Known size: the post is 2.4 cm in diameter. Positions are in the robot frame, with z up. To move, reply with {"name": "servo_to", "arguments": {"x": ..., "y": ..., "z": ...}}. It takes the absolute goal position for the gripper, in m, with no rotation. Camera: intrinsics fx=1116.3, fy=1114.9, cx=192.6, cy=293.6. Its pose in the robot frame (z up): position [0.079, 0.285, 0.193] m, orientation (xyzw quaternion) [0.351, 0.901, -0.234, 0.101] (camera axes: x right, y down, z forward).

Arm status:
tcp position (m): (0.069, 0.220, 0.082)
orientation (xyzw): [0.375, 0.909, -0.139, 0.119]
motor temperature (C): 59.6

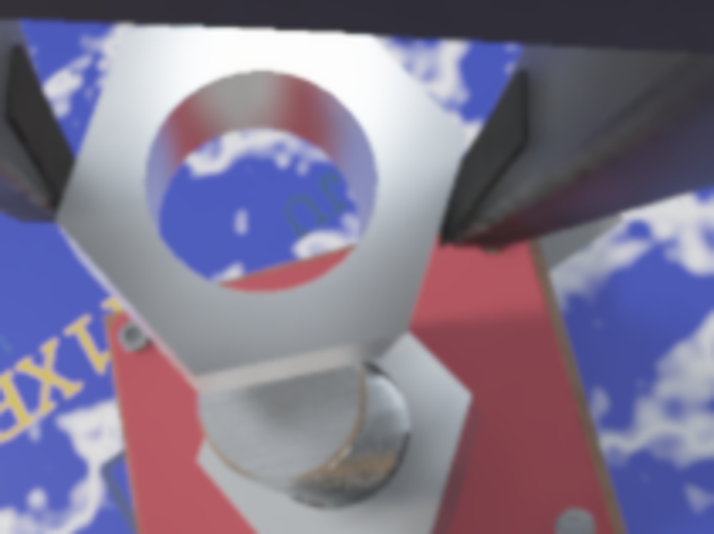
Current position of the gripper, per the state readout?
(0.069, 0.220, 0.082)

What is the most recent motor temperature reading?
59.6 C

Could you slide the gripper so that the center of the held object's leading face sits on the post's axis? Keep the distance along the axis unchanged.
{"name": "servo_to", "arguments": {"x": 0.082, "y": 0.233, "z": 0.080}}
